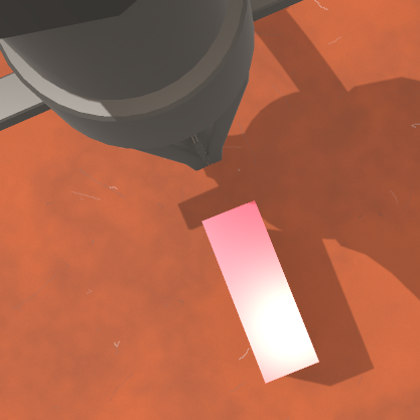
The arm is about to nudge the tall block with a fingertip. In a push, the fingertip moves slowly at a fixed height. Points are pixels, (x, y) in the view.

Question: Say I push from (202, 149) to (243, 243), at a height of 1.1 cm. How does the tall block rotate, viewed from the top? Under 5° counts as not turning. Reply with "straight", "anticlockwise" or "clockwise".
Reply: straight

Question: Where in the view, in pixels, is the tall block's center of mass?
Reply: (265, 296)

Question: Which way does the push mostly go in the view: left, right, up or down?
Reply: down
